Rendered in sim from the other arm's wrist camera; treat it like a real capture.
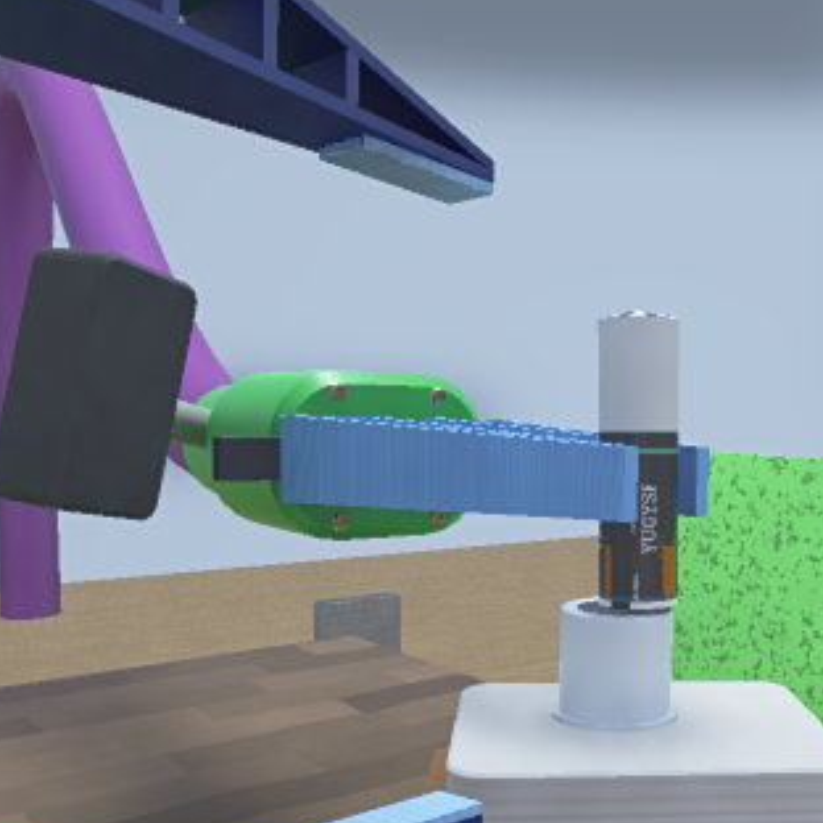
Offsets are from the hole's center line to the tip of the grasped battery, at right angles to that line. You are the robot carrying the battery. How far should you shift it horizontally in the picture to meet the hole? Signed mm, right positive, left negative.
-5 mm
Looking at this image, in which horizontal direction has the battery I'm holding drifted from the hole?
To the right.
